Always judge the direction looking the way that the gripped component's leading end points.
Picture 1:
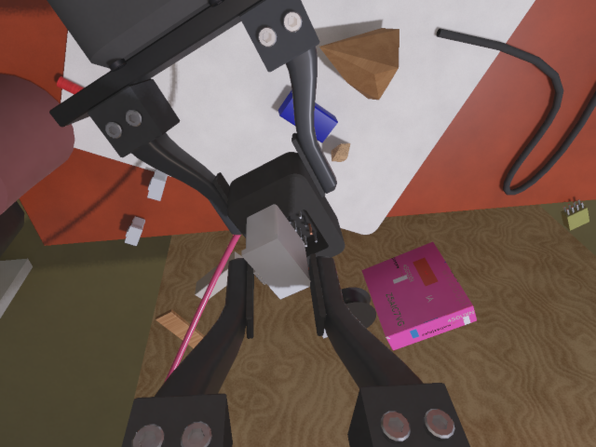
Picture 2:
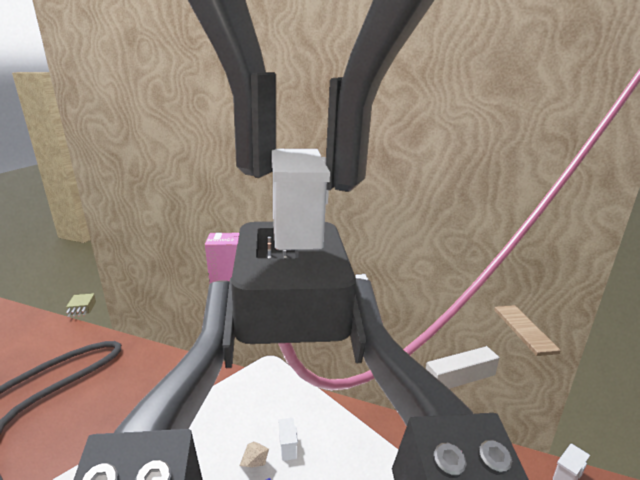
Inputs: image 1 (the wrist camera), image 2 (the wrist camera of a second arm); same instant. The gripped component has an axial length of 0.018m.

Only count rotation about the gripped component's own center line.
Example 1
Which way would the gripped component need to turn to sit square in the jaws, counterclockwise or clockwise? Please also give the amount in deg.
Clockwise, 31 degrees
